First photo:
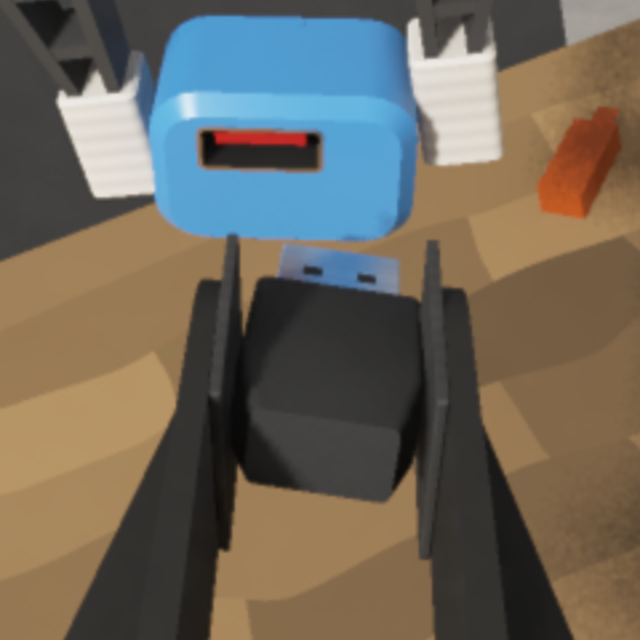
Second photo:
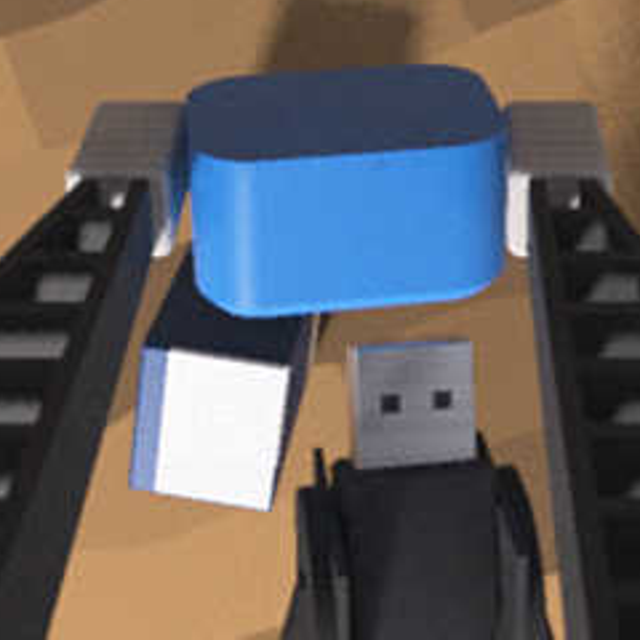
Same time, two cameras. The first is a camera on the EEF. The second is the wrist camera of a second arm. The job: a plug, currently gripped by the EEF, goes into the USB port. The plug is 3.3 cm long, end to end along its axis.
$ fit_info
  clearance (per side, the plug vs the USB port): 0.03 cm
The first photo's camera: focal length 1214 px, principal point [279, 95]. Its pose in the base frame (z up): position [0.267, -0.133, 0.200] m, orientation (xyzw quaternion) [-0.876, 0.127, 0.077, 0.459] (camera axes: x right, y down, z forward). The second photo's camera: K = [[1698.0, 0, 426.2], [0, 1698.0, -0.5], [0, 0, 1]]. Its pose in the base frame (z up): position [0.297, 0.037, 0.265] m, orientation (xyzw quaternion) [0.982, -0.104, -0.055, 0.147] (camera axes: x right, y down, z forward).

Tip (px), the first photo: [339, 270]
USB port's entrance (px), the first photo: [260, 150]
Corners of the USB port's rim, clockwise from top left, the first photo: [200, 130], [319, 133], [318, 169], [202, 166]
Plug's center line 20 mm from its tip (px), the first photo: [329, 371]
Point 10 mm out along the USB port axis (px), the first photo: [253, 215]
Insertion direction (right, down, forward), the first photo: [0.05, -0.61, 0.79]
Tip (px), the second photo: [409, 340]
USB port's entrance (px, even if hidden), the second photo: [328, 287]
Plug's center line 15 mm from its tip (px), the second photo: [413, 491]
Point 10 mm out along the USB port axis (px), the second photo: [330, 381]
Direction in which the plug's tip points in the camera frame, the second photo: [-0.03, -1.00, 0.03]
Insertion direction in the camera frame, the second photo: [-0.01, -0.95, -0.32]
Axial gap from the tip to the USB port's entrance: 10 mm
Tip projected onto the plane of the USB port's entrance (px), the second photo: [407, 246]
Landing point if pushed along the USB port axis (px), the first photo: [340, 200]
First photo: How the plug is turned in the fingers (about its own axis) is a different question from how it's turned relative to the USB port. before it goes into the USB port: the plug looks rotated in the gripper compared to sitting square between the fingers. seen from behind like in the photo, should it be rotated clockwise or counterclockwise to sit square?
counterclockwise
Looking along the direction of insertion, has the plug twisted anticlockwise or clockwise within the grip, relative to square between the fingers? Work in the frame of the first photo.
clockwise
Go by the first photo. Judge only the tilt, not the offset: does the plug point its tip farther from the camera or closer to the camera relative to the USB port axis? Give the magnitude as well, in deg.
20 degrees farther
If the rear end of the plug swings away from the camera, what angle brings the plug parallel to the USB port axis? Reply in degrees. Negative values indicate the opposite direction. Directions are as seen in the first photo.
20
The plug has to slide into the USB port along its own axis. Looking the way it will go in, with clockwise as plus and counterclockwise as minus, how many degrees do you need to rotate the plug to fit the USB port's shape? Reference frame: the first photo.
-6°
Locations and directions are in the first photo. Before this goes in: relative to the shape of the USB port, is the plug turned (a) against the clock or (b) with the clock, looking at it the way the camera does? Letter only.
b
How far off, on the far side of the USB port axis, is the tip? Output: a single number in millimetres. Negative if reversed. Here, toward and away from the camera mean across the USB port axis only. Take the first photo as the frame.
7
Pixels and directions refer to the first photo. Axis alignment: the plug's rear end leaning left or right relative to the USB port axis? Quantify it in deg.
3 degrees left
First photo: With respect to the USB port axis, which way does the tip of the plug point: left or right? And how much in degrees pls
3 degrees right
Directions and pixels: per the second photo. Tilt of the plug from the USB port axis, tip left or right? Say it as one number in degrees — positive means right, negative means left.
0
